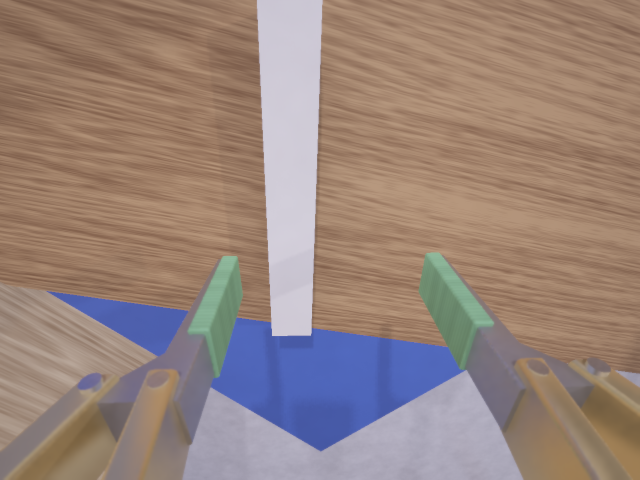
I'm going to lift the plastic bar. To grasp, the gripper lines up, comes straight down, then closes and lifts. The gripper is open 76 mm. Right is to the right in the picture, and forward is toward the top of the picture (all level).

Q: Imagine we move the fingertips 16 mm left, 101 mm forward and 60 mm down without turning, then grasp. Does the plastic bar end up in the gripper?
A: Yes.

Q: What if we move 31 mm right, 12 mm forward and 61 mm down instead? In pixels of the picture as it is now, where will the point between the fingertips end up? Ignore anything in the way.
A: (378, 197)

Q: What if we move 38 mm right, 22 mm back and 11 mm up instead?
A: (422, 330)

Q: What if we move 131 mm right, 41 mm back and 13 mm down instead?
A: (573, 320)

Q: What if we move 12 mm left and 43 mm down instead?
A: (303, 230)

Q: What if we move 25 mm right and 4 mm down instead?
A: (388, 268)

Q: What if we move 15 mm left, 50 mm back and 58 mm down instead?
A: (300, 288)

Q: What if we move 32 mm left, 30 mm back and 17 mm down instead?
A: (265, 307)
